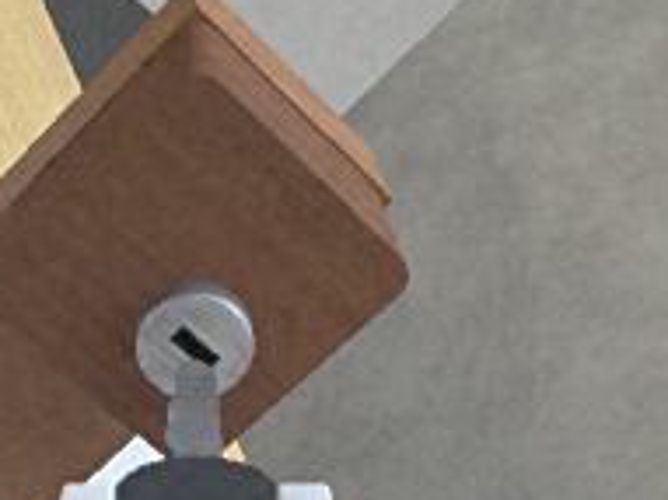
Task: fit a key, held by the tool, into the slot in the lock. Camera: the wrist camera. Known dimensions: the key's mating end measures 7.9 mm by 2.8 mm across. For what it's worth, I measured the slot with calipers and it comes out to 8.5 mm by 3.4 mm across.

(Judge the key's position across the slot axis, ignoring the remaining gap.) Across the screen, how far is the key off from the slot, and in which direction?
1.1 mm to the left
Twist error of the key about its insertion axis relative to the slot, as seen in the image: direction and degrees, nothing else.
counterclockwise 44°
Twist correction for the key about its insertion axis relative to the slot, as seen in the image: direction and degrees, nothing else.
clockwise 44°
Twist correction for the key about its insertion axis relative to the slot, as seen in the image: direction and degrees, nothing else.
clockwise 44°
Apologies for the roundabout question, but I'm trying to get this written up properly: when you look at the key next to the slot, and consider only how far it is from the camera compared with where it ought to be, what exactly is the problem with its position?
It's too close to the camera
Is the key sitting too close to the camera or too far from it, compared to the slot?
Too close
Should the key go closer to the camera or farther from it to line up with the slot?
Farther
